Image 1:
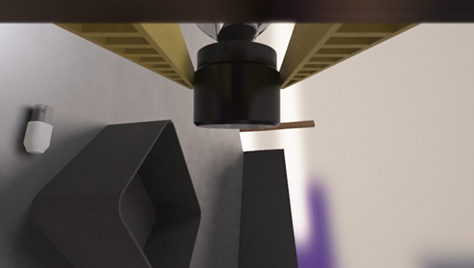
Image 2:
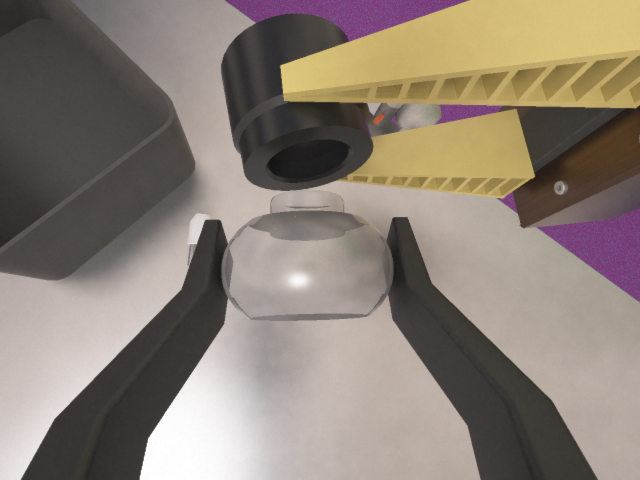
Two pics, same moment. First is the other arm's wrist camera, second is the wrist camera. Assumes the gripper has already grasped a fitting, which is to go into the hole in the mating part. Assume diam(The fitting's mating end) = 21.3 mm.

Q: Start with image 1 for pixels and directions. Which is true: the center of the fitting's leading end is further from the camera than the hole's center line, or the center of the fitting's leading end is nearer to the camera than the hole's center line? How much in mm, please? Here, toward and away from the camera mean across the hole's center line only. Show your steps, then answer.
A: Image 1: tip at (237, 36), hole at (237, 56)
Image 2: tip at (307, 200), hole at (309, 163)
Let g be the gap along the axis, d the offset away from image 1's camera, and s the offset to the right in image 1
s ≈ 0.1 mm
In image 1 it looks 9.6 mm out along the axis: 0.94 g - 0.33 d = 9.6
In image 2 it looks -3.0 mm across the axis (right is positive): -1.0 d + 0.09 s = -3.0
Solving: g = 11.3 mm, d = 3.0 mm
So: further, 3.0 mm
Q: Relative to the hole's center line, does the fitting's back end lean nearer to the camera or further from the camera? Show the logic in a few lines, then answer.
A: Tip at (237, 36)
10 mm back along its center line: (235, 19)
If it were straight, that would be at (237, 17)
The difference has a component of 1.9 px further from the camera
At about 0.99 px/mm, that's 1.9 / 0.99 = 1.9 mm
Its back end leans asin(1.9 / 10) = 11° that way, so its tip points nearer to the camera
So: further
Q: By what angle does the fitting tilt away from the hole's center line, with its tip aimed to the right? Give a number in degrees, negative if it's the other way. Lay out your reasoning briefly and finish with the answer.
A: Tip at (237, 36)
10 mm back along its center line: (235, 19)
If it were straight, that would be at (237, 17)
The difference has a component of 1.7 px to the left
At about 1.97 px/mm, that's 1.7 / 1.97 = 0.9 mm
Its back end leans asin(0.9 / 10) = 5° that way, so its tip points to the right
So: 5
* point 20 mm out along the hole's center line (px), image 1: (237, 16)
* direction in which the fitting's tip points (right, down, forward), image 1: [0.08, 0.97, -0.22]
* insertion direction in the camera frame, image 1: [0.00, 1.00, -0.03]
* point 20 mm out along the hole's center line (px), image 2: (324, 226)
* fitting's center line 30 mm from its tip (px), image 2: (308, 306)
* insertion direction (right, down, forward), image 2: [-0.21, -0.95, 0.23]
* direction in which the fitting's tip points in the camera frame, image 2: [-0.02, -0.99, 0.16]
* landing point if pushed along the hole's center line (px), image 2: (299, 165)
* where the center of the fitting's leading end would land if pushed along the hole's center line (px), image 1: (237, 58)
